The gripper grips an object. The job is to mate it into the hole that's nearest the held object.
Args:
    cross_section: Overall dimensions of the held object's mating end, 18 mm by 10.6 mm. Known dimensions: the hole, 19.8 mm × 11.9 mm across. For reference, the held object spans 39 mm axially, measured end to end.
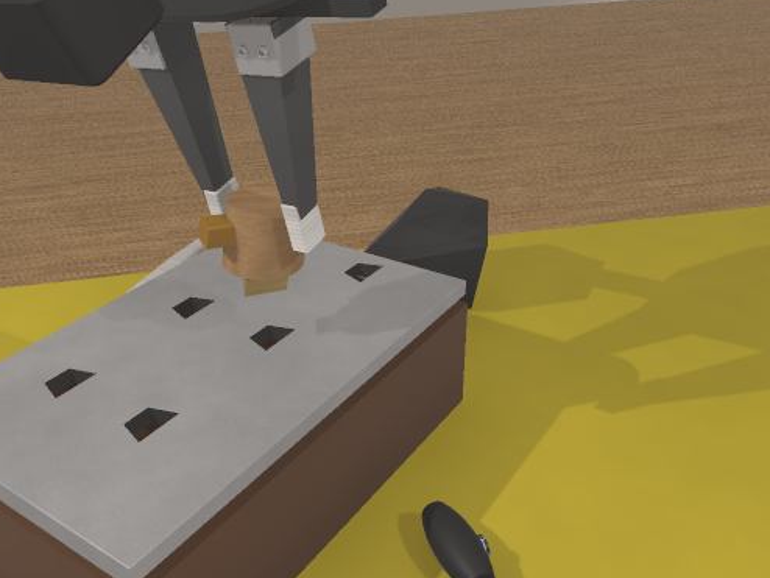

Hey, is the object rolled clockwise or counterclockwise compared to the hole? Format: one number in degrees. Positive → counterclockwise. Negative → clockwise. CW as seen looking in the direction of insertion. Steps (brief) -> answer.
Across its tip, its midline runs from (241, 289) to (279, 283)
Matched to the hole, that would run from (247, 294) to (273, 278)
So it's rolled about 28° clockwise
=> -28

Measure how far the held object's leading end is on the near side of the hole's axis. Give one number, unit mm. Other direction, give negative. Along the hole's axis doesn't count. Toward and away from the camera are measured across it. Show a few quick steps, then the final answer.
Tip at (260, 286), hole at (269, 335)
Gap along the axis ≈ 24.6 mm
Pushed straight in, it lands at (263, 339)
Its miss has a component of 3.7 px to the near side
Scale that way ≈ 1.29 px/mm
Offset = 3.7 / 1.29 = 2.9 mm
=> 2.9

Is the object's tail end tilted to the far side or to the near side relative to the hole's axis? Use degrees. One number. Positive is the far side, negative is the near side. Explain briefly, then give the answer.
If it were straight, the object would be seen about 62° from end-on
It's seen about 55° from end-on
Its tail end leans 62 - 55 = 7° to the near side, so its tip points to the far side
=> -7

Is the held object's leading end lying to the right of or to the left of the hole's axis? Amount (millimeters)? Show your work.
Tip at (260, 286), hole at (269, 335)
Gap along the axis ≈ 24.6 mm
Pushed straight in, it lands at (263, 339)
Its miss has a component of 6.1 px left
Scale that way ≈ 2.44 px/mm
Offset = 6.1 / 2.44 = 2.5 mm
=> left, 2.5 mm

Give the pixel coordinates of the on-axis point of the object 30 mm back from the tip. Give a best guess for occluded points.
(267, 221)

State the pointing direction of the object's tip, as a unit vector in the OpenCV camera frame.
[-0.10, 0.85, 0.51]
